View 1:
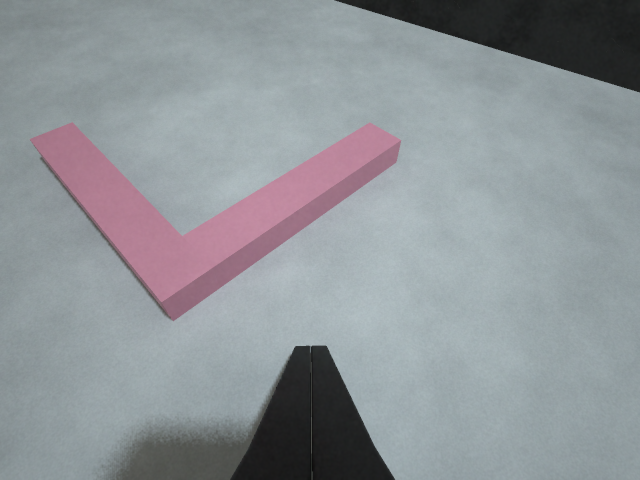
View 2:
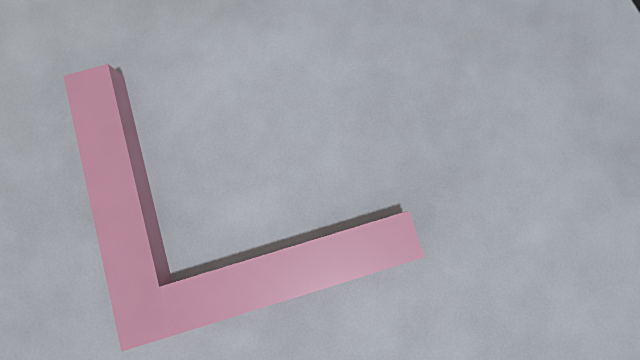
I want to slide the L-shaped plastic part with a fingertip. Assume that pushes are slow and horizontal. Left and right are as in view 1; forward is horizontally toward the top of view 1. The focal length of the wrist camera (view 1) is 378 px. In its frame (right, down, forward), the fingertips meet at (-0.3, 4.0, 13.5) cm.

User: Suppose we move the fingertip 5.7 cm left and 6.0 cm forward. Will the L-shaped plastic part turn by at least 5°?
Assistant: Yes

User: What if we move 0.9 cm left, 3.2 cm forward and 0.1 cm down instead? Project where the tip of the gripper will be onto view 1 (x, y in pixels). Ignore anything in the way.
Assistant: (289, 278)
